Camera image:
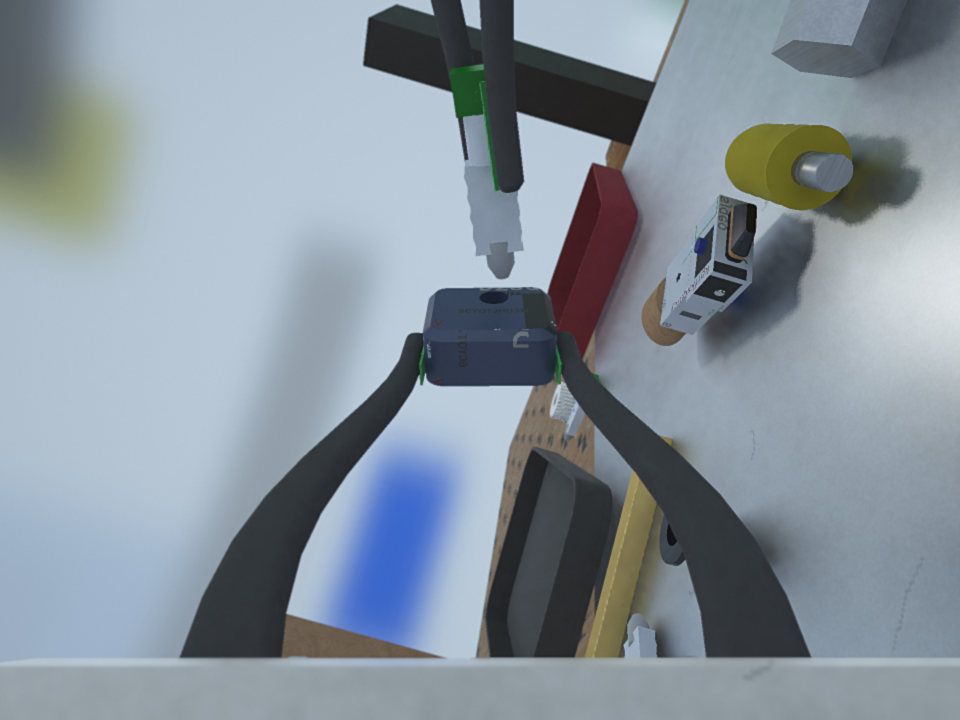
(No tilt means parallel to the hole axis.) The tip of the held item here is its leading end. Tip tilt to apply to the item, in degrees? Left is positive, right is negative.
+6°

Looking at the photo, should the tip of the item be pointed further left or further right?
It should be pointed further left.

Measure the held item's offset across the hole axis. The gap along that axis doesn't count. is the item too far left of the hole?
no

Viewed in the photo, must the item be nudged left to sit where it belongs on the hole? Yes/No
Yes

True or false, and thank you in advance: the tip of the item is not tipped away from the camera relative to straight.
False

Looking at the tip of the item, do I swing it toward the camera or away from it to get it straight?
Toward
